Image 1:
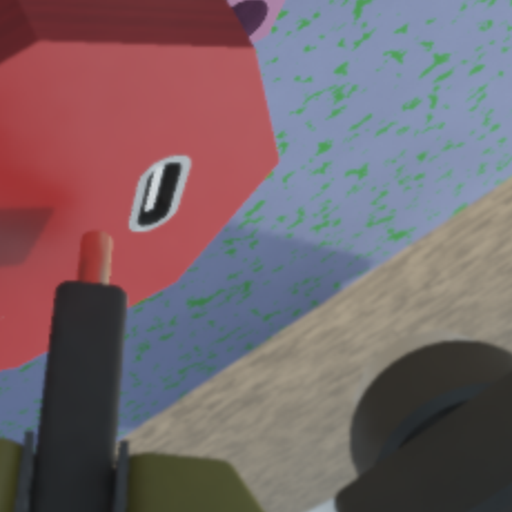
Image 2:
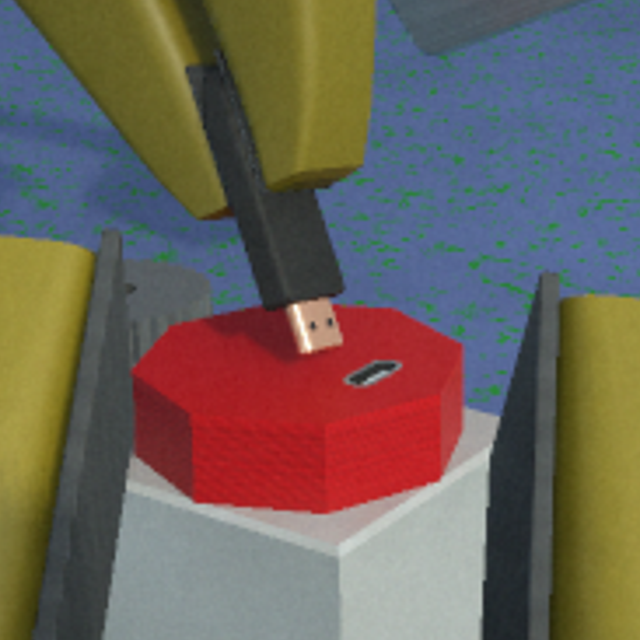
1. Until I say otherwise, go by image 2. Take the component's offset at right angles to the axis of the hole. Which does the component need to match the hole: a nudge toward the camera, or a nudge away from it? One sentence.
It needs a nudge toward the camera.

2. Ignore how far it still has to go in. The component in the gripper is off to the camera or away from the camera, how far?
Away from the camera, 1.9 mm.

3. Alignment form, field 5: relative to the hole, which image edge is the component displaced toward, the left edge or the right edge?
Left edge

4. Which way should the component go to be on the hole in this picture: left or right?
right

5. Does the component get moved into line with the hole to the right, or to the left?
right

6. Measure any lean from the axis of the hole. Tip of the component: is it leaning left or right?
Right.

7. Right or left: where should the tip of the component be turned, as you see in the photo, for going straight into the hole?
left

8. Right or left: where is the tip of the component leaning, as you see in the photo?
right

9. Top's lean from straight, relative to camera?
26.3° away from the camera.
